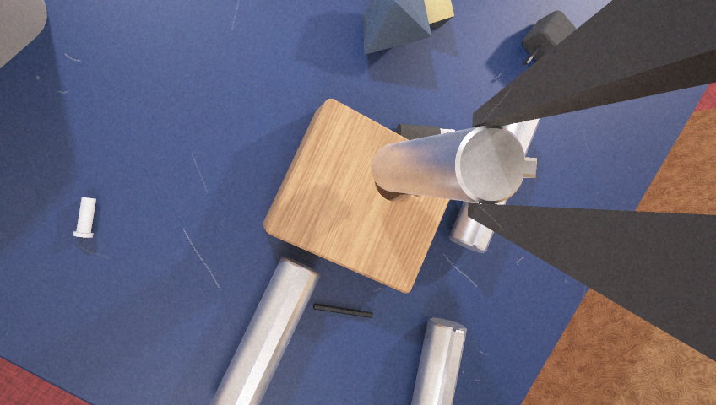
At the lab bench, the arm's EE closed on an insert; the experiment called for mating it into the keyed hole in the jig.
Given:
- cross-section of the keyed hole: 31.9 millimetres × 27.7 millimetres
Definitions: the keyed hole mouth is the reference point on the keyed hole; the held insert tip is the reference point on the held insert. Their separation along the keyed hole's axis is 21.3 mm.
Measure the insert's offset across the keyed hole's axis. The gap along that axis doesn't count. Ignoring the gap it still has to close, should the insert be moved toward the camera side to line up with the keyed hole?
No

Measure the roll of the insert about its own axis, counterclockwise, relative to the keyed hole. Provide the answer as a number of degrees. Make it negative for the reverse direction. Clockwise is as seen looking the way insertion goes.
+22

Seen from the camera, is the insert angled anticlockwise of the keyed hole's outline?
Yes

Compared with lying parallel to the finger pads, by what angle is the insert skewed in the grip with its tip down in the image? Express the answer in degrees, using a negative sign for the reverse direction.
-3

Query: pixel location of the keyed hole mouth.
(396, 178)

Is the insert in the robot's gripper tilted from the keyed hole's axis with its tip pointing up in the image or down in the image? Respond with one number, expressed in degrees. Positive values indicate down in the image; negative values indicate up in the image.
-3

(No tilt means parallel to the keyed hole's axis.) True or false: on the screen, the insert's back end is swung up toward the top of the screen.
False

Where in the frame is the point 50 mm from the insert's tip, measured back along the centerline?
(430, 166)

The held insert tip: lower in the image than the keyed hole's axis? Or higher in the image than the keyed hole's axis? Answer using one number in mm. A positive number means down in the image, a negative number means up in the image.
-6.6

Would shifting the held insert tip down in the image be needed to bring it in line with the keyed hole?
yes

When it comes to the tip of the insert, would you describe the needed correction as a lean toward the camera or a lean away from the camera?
Toward

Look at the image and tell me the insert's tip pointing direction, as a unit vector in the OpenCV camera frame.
[-0.25, -0.07, 0.97]

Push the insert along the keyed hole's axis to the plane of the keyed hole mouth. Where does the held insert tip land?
(380, 169)
